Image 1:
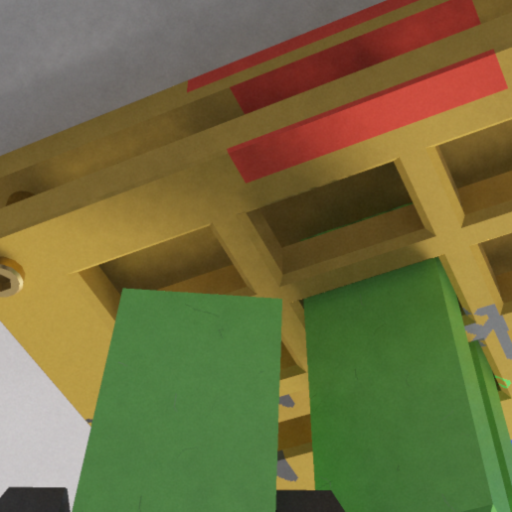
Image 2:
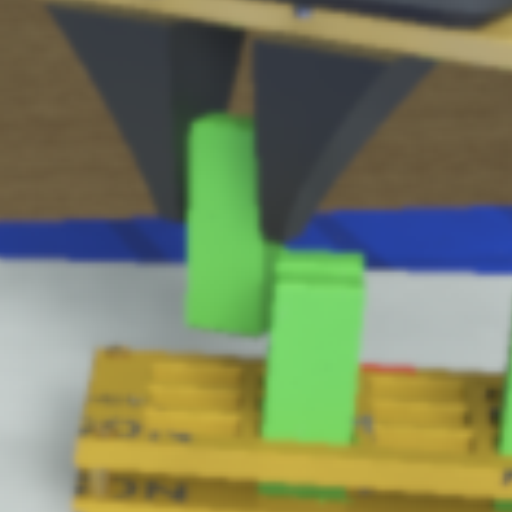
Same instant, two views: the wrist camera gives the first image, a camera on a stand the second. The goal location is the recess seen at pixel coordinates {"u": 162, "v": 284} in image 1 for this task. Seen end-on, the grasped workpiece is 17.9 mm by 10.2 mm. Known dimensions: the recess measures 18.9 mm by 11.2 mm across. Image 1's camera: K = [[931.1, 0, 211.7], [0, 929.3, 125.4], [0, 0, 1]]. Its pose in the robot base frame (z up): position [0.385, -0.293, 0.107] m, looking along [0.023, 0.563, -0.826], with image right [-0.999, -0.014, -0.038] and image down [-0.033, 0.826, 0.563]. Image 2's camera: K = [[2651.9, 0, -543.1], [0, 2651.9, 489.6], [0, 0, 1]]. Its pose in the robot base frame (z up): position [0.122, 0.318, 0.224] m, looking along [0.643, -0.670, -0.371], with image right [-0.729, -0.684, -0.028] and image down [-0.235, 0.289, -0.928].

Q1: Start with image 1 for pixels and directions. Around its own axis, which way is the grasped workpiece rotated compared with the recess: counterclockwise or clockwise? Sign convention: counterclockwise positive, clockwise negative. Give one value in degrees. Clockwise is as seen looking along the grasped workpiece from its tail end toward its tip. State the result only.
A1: -27
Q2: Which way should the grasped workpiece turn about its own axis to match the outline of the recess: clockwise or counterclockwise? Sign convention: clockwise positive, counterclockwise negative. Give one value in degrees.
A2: -27
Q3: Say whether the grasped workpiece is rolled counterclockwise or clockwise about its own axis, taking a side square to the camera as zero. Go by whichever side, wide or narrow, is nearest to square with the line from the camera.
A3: counterclockwise
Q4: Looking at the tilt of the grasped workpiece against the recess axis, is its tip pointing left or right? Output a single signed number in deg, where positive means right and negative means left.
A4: 3
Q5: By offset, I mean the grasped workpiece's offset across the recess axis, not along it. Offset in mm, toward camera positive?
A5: 5 mm
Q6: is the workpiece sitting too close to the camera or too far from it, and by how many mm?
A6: too close to the camera, 5 mm
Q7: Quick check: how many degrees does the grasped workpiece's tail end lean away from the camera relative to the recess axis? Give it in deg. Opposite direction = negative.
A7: 1
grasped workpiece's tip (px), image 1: [202, 320]
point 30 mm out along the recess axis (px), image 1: [137, 492]
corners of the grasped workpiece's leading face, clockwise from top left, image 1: [130, 288], [276, 298], [272, 351], [133, 342]
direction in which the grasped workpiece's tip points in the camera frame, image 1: [0.09, -0.57, 0.82]
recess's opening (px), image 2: [195, 374]
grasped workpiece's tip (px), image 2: [233, 327]
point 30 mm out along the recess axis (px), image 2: [205, 247]
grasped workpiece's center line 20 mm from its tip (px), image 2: [236, 242]
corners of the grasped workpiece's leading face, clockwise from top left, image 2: [190, 327], [209, 317], [276, 328], [257, 338]
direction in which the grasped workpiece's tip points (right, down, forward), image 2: [0.07, 0.93, 0.35]
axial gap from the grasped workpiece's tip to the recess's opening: 11 mm
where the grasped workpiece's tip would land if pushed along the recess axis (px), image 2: [229, 373]
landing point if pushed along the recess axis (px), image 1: [206, 256]
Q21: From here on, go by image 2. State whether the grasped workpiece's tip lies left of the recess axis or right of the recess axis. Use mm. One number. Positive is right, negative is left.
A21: 7
